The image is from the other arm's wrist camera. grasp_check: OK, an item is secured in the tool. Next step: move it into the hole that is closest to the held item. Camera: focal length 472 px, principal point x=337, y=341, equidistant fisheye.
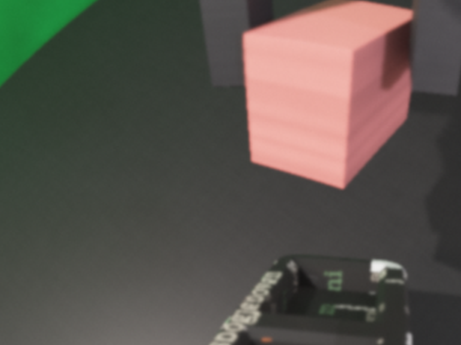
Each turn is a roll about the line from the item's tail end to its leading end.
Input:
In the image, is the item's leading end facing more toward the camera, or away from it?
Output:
Away
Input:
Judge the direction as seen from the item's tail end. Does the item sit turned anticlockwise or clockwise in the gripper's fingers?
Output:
Clockwise
